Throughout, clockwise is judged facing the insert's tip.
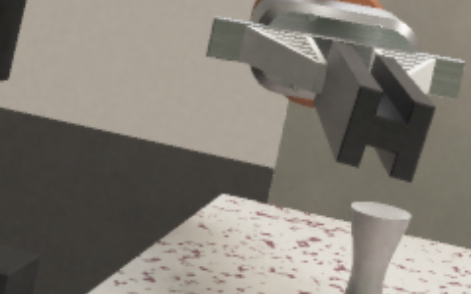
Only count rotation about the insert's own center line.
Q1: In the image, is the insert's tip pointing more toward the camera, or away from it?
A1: Toward
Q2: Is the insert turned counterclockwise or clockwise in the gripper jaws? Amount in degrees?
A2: Clockwise, 6 degrees
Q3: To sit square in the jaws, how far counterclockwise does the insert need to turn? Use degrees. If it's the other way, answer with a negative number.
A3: +6
